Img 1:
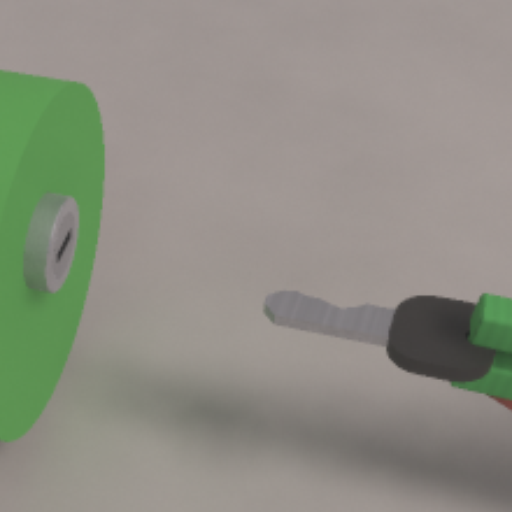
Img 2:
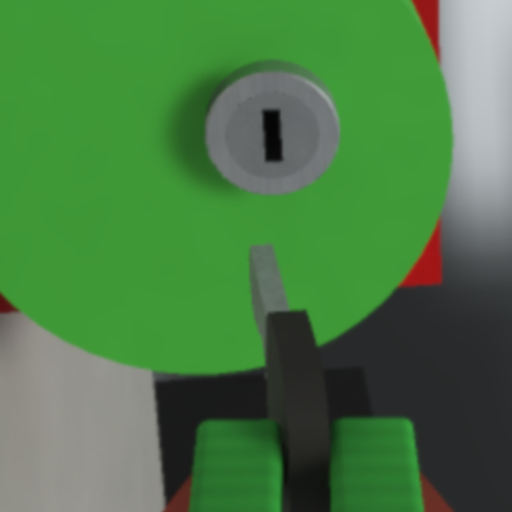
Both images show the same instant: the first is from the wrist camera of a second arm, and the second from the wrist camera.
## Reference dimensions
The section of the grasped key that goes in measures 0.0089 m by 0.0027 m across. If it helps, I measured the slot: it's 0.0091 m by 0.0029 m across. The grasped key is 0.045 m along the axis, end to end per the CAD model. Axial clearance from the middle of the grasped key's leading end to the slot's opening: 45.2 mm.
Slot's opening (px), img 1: (64, 245)
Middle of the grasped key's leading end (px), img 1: (265, 303)
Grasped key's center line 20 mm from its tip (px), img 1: (363, 322)
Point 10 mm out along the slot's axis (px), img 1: (107, 254)
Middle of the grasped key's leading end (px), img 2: (259, 267)
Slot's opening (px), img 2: (272, 135)
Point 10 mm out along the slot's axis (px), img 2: (274, 162)
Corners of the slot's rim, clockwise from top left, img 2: (261, 109), (280, 108), (283, 161), (265, 162)
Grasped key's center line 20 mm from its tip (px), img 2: (278, 347)
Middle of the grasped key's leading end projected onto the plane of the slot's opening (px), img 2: (254, 125)
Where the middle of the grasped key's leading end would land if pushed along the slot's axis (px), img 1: (61, 260)
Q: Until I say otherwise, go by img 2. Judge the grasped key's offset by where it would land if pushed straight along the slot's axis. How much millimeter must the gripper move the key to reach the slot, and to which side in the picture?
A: 3 mm to the right
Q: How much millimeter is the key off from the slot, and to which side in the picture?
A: 3 mm to the left
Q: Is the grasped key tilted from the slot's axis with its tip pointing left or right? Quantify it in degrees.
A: 5° left
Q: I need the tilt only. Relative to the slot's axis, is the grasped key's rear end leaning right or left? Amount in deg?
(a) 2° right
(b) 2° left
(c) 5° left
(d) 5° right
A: d
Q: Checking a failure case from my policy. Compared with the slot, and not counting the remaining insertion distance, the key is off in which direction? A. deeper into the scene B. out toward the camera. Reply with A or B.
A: B
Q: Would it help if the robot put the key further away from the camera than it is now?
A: Yes
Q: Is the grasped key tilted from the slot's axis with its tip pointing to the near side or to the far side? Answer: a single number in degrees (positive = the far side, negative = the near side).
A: 4
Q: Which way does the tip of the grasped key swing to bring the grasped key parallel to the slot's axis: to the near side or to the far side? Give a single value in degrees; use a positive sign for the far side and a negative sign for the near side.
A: -4
